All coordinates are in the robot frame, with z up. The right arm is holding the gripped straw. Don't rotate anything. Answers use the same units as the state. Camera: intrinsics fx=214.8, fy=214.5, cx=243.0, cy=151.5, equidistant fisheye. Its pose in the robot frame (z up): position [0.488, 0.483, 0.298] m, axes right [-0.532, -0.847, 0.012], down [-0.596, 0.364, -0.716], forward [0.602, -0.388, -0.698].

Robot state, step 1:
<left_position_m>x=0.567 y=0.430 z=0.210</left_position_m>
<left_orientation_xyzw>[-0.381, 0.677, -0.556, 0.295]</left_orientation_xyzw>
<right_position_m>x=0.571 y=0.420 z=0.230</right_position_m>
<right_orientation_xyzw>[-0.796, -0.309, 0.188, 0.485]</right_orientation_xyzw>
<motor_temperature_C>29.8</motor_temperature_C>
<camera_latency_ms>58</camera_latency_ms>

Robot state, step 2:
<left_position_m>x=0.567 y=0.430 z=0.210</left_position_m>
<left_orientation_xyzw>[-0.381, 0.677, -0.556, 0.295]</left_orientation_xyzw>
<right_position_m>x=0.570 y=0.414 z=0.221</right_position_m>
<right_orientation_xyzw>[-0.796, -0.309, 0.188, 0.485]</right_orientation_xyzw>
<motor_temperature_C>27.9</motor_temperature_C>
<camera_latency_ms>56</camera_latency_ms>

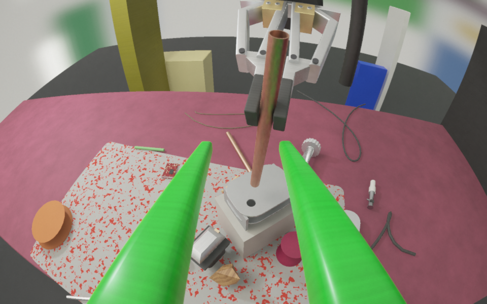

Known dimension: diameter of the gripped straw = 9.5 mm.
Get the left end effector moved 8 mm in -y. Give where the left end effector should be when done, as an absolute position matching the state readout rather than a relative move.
x=0.567 y=0.422 z=0.210
